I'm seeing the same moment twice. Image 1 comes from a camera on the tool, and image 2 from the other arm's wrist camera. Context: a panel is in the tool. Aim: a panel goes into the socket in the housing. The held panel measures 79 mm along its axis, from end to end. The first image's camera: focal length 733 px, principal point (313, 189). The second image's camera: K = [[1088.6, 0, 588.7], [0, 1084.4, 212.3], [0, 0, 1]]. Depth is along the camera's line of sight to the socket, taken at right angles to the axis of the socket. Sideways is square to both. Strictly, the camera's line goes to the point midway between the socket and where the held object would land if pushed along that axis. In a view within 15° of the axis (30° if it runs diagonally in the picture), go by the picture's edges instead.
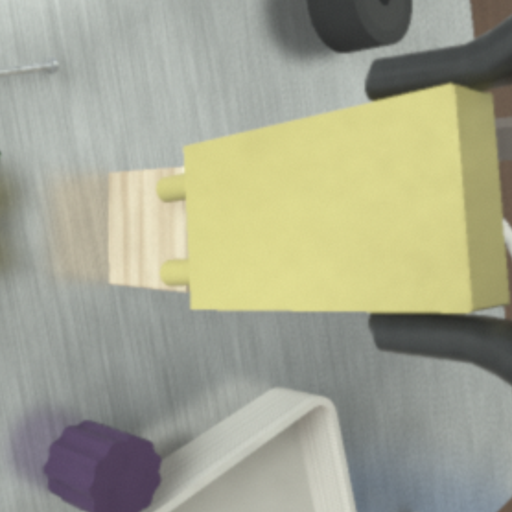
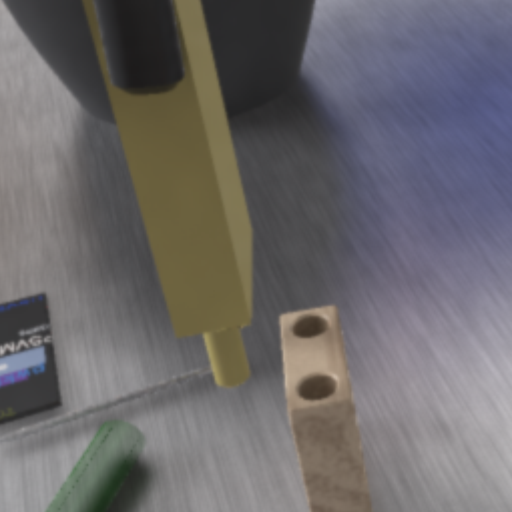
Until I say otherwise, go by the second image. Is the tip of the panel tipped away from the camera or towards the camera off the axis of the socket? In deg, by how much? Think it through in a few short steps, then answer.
If it were straight, the panel would be seen about 53° from end-on
It's seen about 58° from end-on
Its tail end leans 58 - 53 = 5° away from the camera, so its tip points towards the camera
Final answer: 5° towards
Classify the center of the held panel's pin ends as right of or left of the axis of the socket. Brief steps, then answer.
Tip at (234, 350), socket at (313, 354)
Gap along the axis ≈ 4.2 mm
Pushed straight in, it lands at (239, 368)
Its miss has a component of 76.1 px left
Scale that way ≈ 5.71 px/mm
Offset = 76.1 / 5.71 = 13.3 mm
Final answer: Left
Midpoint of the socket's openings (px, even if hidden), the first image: (202, 228)
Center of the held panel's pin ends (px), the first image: (167, 231)
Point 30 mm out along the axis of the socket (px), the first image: (293, 230)
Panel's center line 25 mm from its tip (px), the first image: (242, 223)
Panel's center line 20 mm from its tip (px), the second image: (210, 254)
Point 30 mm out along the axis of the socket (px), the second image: (286, 217)
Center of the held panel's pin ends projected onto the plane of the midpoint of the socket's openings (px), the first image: (155, 231)
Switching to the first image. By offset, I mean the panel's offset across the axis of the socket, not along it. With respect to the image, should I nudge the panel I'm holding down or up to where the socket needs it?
up
